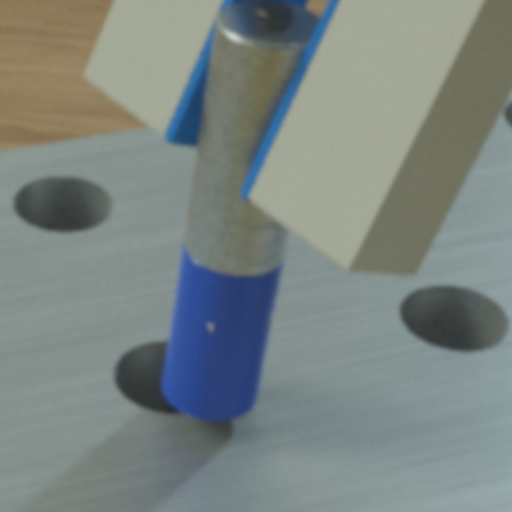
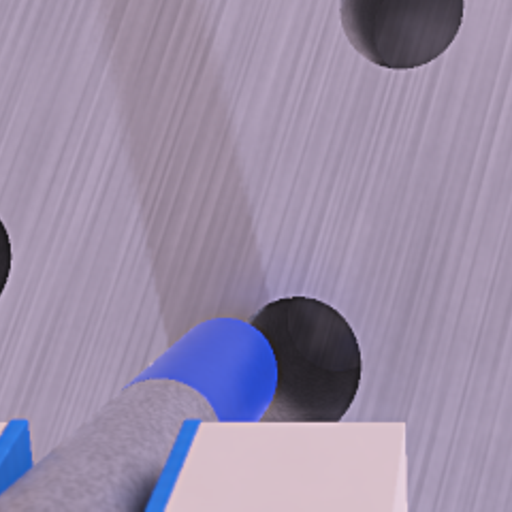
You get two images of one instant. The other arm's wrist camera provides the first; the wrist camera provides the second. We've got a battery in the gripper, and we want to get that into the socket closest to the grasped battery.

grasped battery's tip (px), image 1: (209, 392)
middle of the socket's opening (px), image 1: (170, 376)
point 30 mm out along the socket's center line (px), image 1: (192, 147)
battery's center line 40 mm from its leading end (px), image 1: (266, 60)
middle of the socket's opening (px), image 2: (294, 367)
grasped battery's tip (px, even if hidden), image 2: (222, 374)
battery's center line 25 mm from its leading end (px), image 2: (127, 482)
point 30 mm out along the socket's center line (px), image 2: (207, 470)
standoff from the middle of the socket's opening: 2.1 mm
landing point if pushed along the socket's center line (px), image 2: (228, 369)
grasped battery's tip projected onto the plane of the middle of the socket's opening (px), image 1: (207, 407)

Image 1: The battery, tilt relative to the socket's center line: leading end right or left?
left

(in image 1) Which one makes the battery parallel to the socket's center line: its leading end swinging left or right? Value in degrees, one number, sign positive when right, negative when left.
3

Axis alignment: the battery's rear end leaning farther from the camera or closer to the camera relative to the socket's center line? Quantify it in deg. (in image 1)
farther, 2°

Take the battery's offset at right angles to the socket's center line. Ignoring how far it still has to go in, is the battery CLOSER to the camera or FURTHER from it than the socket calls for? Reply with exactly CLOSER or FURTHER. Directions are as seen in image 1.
CLOSER

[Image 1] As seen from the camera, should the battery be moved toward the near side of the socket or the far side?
far
